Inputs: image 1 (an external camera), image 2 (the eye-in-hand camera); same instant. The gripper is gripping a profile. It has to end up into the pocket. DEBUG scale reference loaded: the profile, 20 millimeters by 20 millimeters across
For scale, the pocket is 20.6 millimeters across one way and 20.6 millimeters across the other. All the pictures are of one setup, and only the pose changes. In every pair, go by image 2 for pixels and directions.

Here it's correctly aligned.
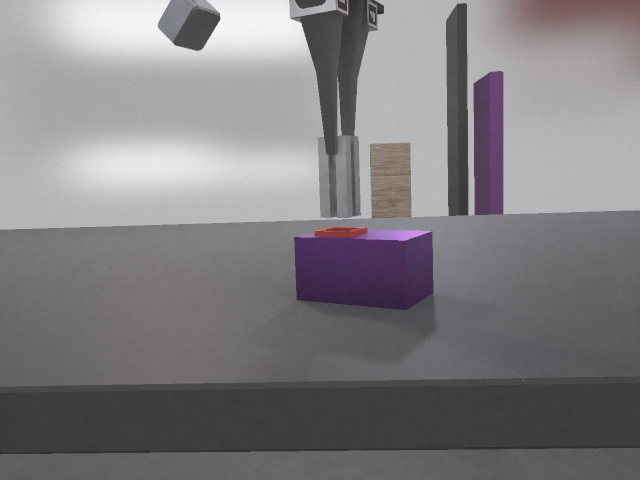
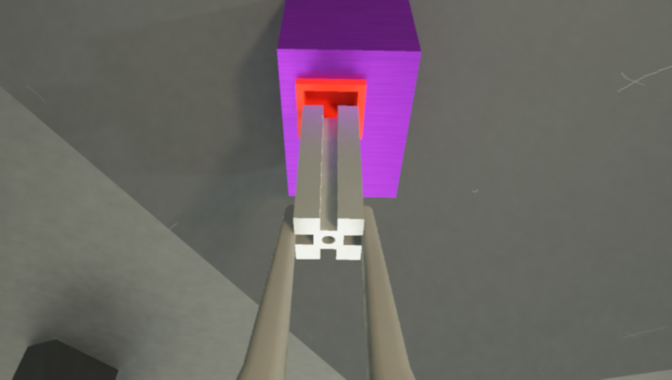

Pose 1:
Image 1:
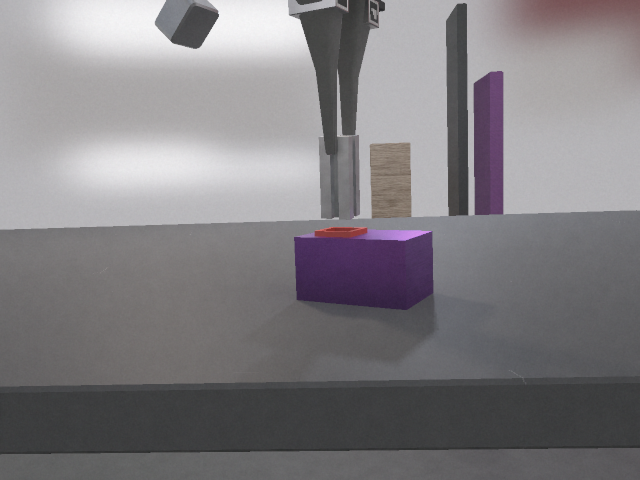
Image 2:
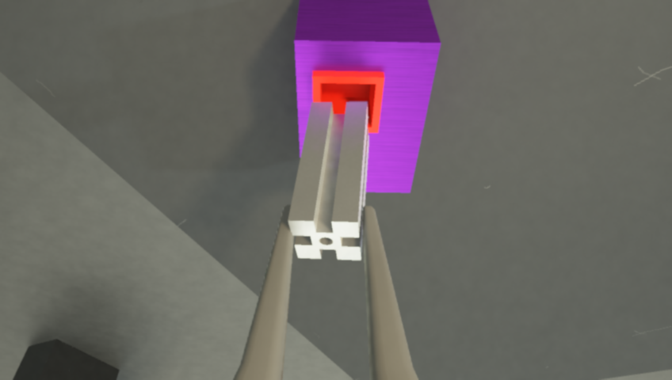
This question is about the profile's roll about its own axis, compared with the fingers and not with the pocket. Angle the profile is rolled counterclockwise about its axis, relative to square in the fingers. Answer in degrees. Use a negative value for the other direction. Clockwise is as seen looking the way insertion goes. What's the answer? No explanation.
6
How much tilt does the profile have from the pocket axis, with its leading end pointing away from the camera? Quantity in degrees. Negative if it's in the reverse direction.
-3
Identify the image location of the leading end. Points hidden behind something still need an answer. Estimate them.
(341, 123)
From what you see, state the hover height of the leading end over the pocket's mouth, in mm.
9

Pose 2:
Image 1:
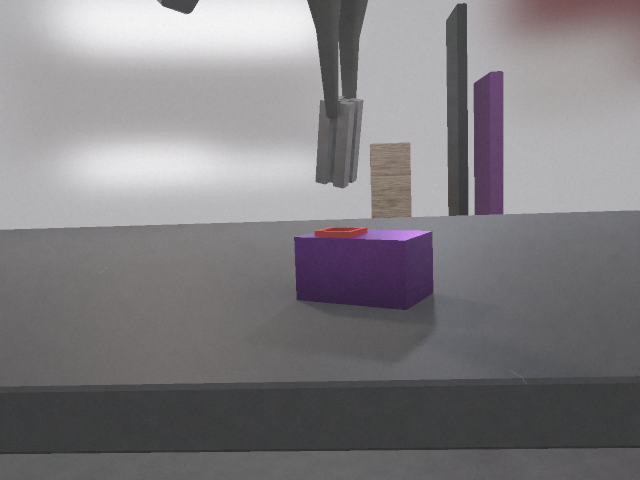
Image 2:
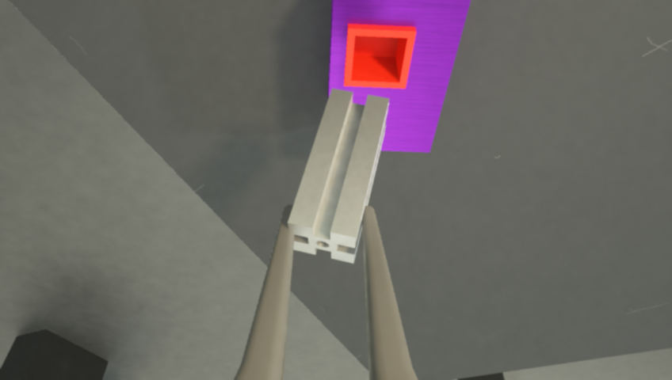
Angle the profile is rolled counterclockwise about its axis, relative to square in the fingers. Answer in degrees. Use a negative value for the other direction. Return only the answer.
2
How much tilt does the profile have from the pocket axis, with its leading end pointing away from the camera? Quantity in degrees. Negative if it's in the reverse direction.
-11
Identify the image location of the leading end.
(359, 112)
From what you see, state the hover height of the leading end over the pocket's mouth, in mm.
32

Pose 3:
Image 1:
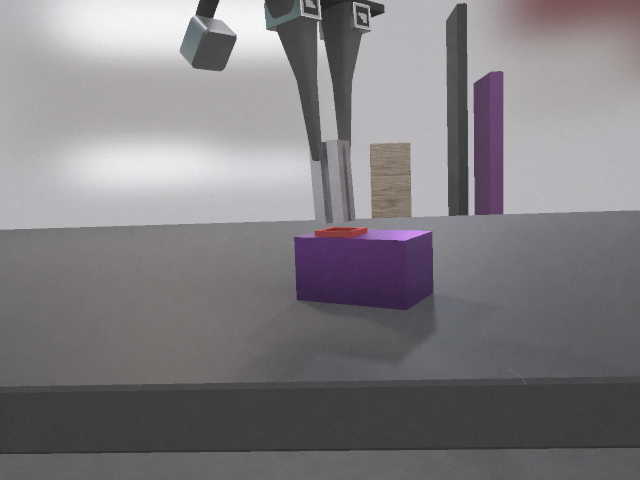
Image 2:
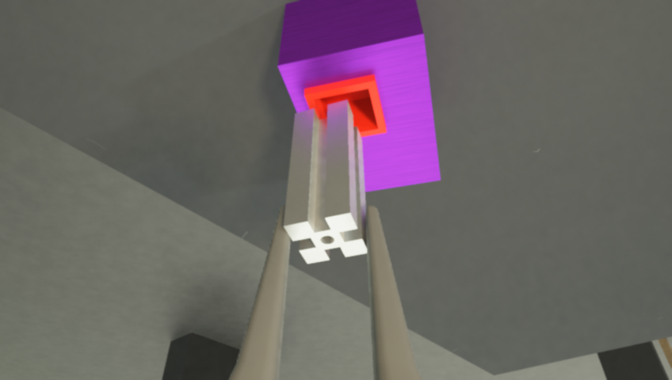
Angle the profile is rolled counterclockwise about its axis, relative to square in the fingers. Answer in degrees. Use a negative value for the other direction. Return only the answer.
19
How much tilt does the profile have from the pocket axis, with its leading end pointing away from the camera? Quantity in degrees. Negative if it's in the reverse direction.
4
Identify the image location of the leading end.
(329, 127)
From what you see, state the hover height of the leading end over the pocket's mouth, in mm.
5

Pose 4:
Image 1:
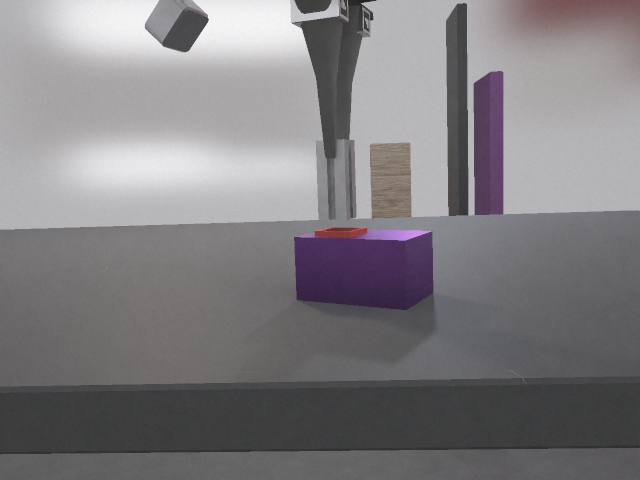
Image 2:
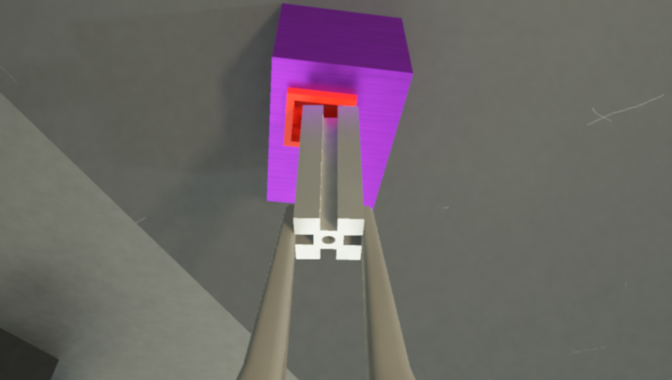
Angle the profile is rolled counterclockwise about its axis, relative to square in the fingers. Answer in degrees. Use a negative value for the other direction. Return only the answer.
0
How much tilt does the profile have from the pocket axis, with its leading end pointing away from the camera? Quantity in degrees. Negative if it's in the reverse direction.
0
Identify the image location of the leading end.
(330, 127)
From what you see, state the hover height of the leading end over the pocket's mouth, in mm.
6

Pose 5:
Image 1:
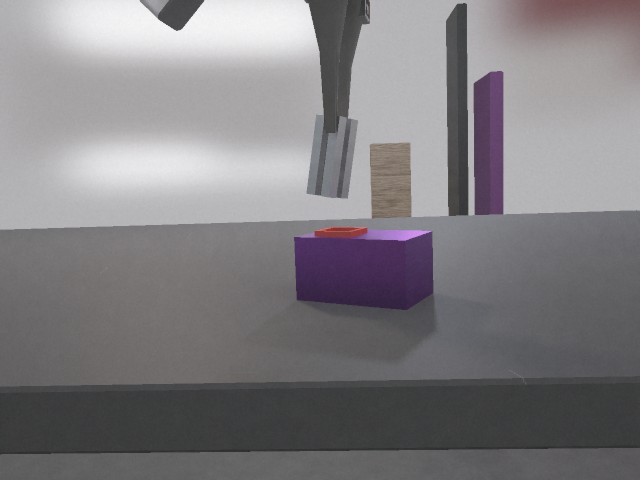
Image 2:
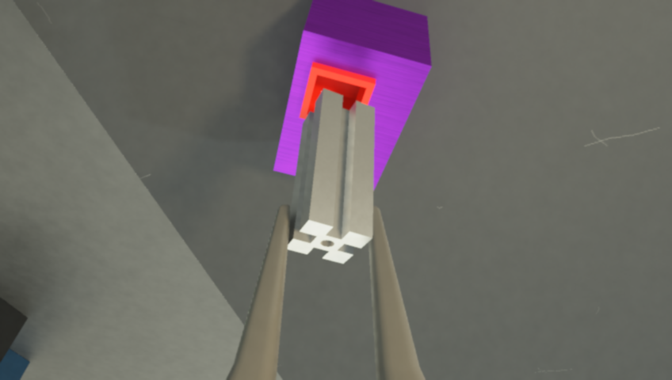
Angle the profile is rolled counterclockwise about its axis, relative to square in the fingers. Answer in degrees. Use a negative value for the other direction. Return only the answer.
-23
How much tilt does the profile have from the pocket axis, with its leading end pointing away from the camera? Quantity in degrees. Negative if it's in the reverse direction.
-9
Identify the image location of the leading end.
(337, 115)
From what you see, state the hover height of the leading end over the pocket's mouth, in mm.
22
